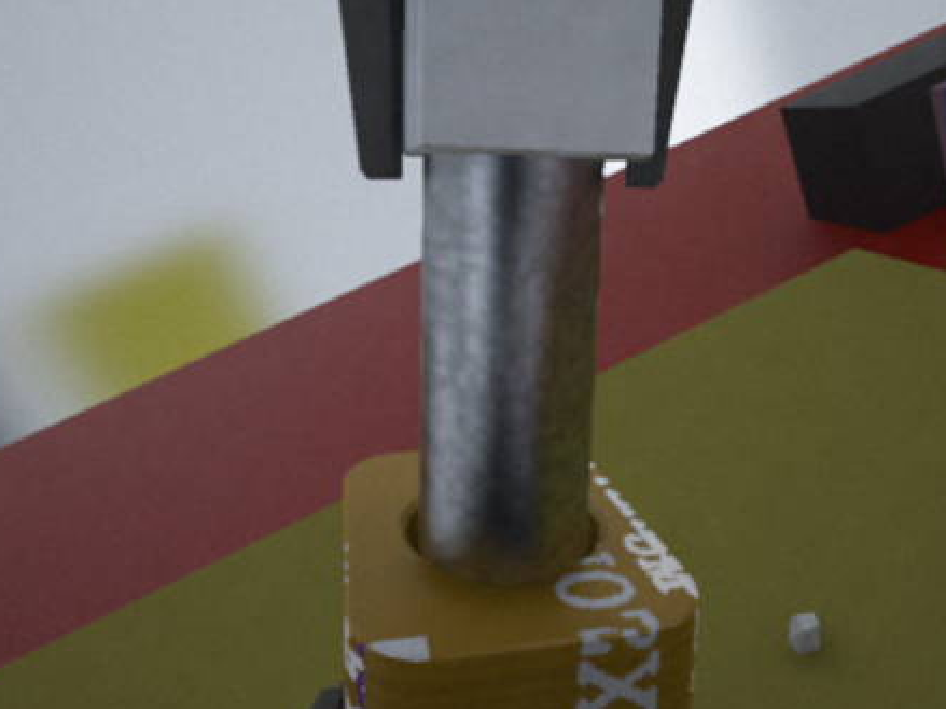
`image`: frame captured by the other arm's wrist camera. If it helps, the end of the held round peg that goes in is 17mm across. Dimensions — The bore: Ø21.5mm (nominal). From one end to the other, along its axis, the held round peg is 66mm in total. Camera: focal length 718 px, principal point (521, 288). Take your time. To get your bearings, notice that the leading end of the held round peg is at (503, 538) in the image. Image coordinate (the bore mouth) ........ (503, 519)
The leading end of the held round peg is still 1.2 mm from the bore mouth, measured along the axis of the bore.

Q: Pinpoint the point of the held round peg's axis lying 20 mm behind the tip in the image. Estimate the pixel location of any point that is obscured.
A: (508, 346)

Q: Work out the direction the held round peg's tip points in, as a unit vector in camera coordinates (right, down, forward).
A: [-0.03, 0.99, 0.15]

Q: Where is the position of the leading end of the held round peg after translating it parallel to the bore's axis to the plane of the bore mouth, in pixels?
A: (502, 550)

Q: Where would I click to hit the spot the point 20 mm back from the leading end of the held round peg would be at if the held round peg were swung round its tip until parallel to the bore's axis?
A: (508, 346)

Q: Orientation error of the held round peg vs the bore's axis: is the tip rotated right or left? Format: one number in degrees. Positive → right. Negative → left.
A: 0

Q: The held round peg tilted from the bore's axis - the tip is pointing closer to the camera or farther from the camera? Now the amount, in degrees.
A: 0 degrees

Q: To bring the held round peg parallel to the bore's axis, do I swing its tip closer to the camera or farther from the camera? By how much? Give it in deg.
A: 0 degrees

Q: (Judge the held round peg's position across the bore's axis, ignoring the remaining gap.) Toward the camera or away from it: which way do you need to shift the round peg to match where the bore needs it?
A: Away

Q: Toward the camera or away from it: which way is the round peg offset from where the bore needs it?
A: Toward
